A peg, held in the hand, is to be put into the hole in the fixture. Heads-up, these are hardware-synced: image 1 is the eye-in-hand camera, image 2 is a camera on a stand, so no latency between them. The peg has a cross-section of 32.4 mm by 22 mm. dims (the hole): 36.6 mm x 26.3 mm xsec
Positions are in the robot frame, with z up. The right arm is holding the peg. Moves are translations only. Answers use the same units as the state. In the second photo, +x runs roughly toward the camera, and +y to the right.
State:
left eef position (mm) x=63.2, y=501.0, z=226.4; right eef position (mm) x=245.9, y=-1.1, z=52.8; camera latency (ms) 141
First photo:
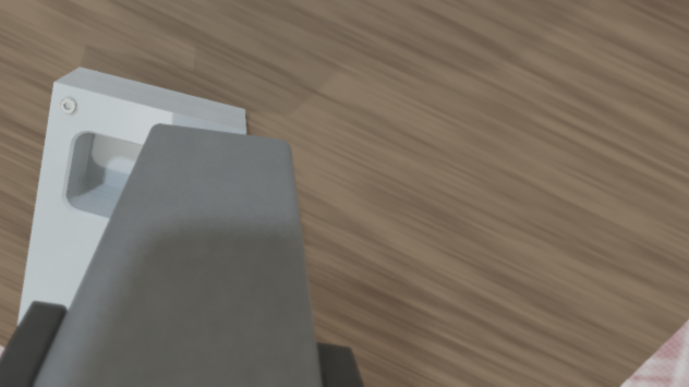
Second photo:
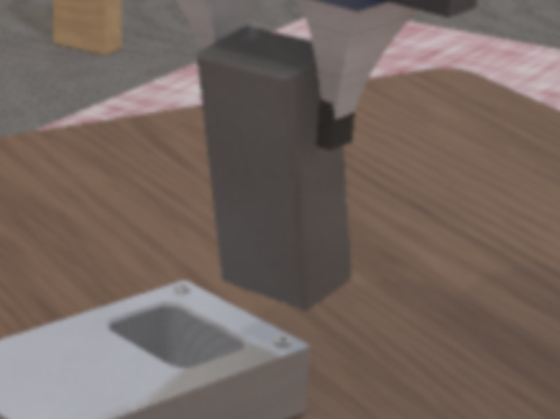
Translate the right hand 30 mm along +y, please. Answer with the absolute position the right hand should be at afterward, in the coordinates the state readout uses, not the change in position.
x=245.9, y=28.9, z=52.8
